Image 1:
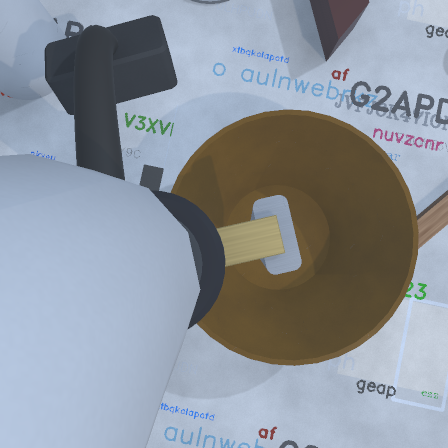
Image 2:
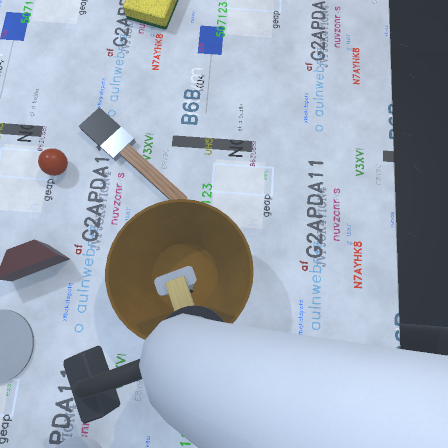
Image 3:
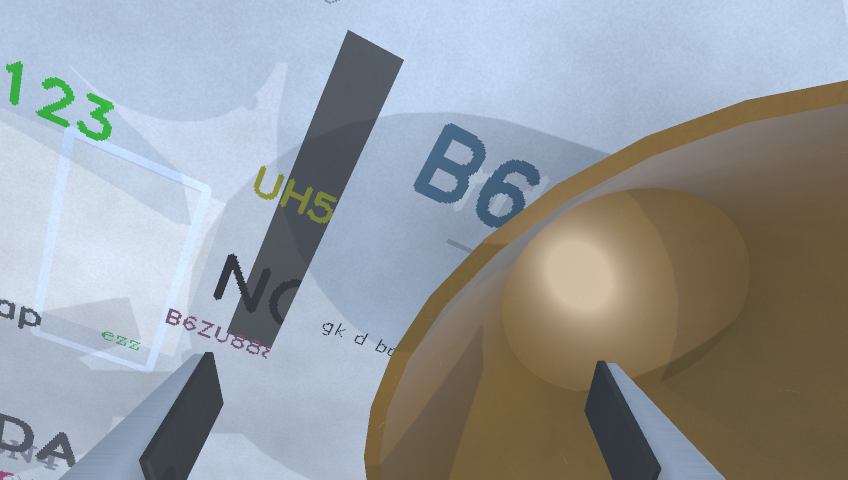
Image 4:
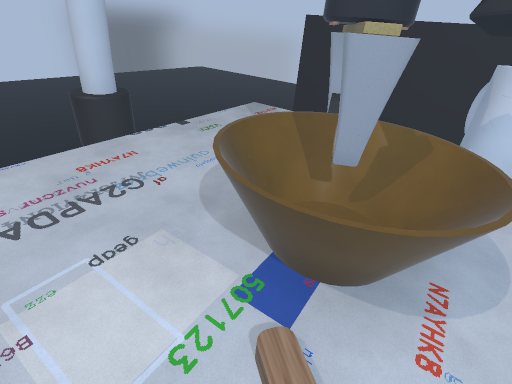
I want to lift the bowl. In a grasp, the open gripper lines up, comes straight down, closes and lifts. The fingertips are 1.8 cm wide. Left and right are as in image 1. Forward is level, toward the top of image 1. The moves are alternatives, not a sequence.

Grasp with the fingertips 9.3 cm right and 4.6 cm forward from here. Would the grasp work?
No

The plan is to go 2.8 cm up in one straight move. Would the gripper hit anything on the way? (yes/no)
no
